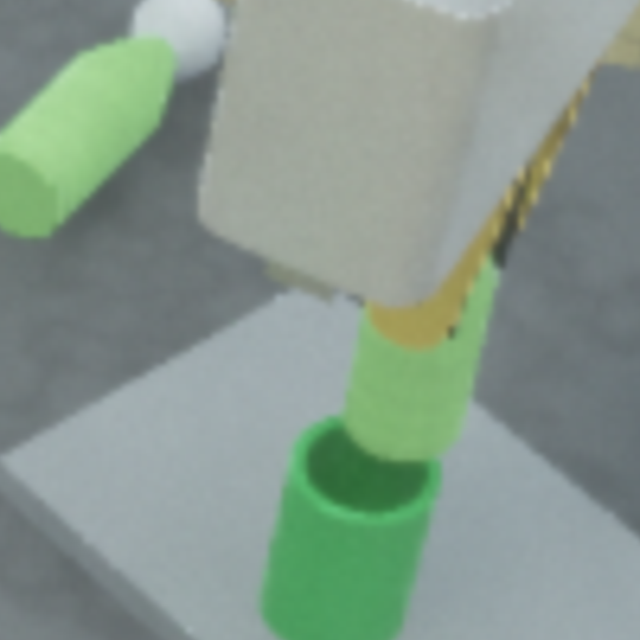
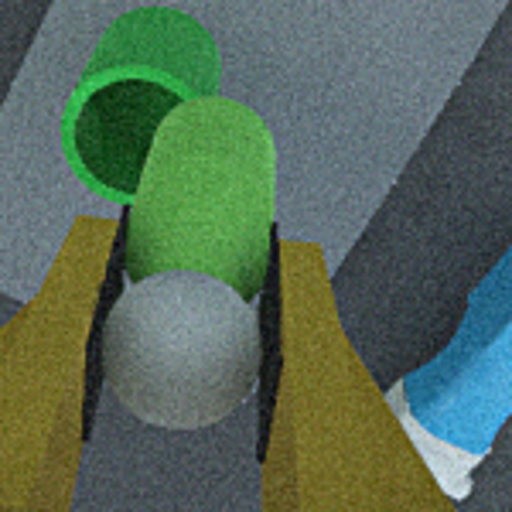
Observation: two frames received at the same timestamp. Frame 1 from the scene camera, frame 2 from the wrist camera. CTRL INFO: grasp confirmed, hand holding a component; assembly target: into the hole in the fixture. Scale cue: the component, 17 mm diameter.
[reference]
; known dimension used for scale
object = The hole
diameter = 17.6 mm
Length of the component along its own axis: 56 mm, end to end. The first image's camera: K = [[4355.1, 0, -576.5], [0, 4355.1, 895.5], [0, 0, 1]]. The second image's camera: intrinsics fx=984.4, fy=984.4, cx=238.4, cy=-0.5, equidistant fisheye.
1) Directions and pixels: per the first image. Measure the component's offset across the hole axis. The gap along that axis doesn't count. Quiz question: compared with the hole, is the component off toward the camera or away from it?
Away from it
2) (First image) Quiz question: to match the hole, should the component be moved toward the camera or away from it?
Toward it
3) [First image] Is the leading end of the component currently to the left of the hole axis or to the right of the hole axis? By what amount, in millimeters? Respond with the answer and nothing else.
right, 3.4 mm
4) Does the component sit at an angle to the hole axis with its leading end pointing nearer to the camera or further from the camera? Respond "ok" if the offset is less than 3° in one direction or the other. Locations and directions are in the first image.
ok
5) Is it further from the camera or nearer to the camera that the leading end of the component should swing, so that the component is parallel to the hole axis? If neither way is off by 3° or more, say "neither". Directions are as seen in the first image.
neither
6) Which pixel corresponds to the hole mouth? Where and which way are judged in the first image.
(365, 468)
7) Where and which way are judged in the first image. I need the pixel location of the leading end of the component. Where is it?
(402, 420)
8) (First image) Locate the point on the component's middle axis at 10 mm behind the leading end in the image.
(412, 371)
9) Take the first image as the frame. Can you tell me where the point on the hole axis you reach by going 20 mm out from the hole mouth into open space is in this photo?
(390, 369)
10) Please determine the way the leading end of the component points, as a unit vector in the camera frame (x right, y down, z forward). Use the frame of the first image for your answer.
[0.04, 0.60, 0.80]
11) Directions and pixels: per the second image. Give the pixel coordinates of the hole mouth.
(136, 138)
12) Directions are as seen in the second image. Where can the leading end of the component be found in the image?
(213, 152)
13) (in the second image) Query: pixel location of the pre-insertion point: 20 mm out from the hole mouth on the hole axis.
(116, 203)
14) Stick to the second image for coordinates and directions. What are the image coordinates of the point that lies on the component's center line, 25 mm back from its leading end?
(199, 236)
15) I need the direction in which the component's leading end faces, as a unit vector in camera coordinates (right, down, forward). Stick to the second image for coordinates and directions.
[0.04, -0.24, 0.97]
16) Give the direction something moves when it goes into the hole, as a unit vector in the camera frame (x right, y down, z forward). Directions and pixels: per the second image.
[0.02, -0.27, 0.96]
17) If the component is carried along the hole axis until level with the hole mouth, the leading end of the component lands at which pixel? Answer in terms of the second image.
(213, 151)
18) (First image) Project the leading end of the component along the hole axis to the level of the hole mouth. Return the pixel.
(402, 422)
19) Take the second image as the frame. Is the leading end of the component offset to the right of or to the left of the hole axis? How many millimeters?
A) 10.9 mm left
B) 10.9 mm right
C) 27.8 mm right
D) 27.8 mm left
B
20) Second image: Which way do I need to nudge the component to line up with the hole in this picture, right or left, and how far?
Left, 10.9 mm
